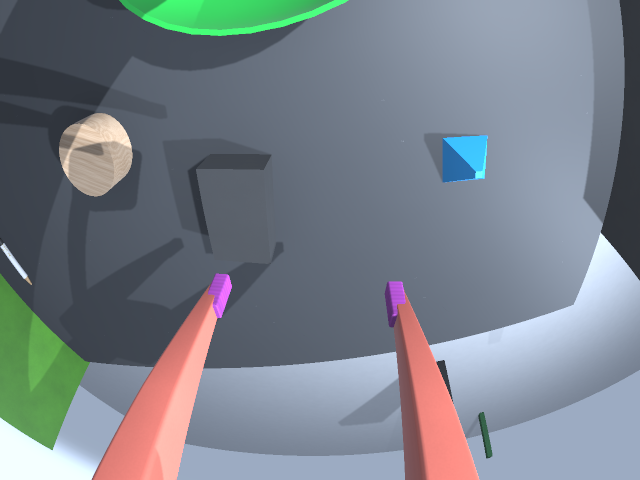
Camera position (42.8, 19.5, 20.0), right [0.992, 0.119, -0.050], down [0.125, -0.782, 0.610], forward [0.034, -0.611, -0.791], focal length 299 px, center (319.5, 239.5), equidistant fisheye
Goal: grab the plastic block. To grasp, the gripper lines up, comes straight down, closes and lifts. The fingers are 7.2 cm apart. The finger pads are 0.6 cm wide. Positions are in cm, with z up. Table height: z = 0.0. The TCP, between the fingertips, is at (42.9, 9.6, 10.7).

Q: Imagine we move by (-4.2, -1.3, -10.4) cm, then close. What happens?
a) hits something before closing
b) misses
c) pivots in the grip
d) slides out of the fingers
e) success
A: a

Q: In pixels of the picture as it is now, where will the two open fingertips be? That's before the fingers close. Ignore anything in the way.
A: (218, 190) and (309, 191)

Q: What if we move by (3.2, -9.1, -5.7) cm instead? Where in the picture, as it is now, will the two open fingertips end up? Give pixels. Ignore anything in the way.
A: (297, 312) and (385, 315)

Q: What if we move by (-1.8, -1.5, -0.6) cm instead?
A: (204, 286) and (341, 294)
